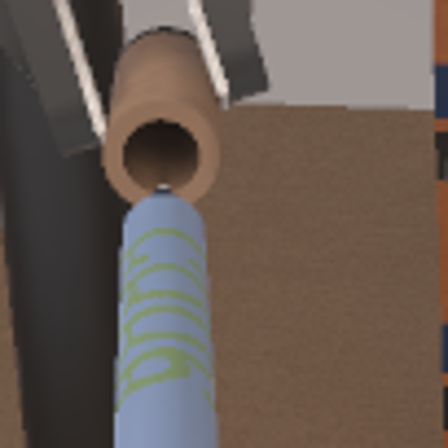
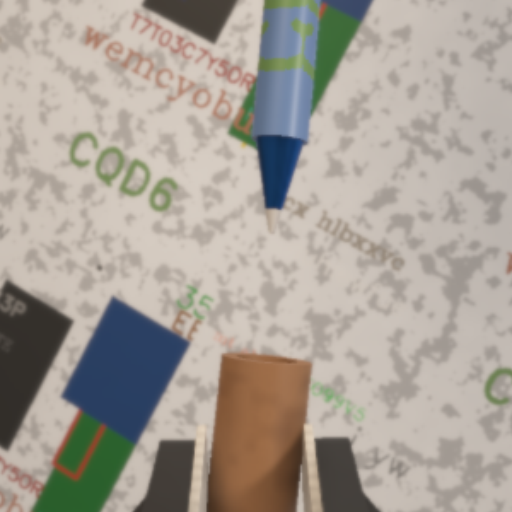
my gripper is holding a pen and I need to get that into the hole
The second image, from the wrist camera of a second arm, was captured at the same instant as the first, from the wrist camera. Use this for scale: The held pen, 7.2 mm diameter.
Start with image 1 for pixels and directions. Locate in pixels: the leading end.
(163, 187)

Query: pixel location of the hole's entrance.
(161, 156)

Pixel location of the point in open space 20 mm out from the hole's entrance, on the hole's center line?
(156, 224)

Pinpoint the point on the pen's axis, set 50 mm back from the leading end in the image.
(166, 431)

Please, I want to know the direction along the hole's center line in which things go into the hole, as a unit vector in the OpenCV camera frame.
[-0.03, -0.38, 0.92]

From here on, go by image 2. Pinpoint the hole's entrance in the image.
(266, 358)

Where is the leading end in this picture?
(271, 233)

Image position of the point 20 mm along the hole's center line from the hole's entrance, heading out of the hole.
(283, 203)

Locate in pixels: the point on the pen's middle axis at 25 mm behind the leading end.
(288, 37)

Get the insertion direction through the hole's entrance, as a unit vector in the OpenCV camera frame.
[-0.11, 0.99, -0.02]

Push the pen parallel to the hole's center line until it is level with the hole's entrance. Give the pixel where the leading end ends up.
(258, 359)

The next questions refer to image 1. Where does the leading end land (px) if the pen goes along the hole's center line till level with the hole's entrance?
(166, 135)

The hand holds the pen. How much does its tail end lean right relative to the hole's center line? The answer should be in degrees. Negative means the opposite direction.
1

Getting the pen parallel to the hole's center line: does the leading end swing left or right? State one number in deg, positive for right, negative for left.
1

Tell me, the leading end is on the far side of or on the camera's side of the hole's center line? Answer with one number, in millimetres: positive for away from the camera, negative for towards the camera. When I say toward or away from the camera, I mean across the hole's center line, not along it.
-2.2

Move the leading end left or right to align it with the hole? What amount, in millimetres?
Left, 0.4 mm

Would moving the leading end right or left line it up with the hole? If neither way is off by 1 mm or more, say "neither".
neither

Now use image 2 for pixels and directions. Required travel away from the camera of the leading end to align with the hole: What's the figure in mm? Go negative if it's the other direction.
2.0
